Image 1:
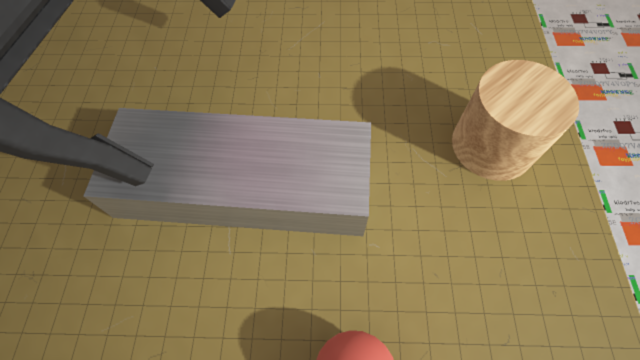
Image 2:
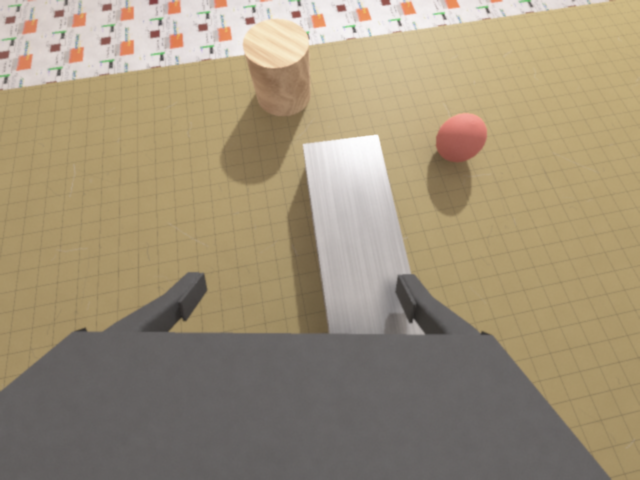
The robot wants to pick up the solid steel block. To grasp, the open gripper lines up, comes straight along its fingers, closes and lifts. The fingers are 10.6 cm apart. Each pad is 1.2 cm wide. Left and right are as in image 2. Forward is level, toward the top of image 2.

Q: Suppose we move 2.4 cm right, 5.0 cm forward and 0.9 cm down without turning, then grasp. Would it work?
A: No

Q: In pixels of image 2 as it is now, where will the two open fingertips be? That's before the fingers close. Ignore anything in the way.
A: (258, 205) and (423, 207)

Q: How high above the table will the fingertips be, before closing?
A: 3.0 cm

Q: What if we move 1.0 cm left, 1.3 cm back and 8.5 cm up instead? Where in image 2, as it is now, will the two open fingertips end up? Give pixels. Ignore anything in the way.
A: (3, 287) and (462, 292)

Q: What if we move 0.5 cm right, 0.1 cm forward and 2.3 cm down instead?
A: (228, 284) and (393, 286)
